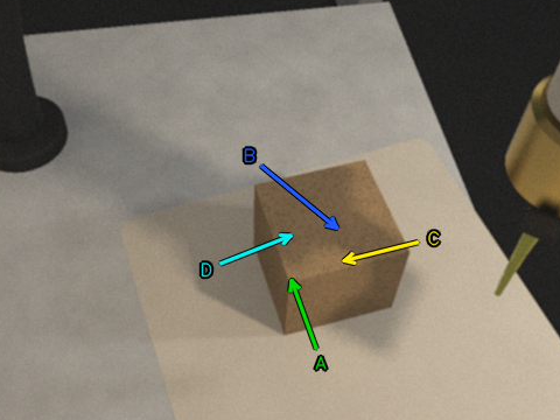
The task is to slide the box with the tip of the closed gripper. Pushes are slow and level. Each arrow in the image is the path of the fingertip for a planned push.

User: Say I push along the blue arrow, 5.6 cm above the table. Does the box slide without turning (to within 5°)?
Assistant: No
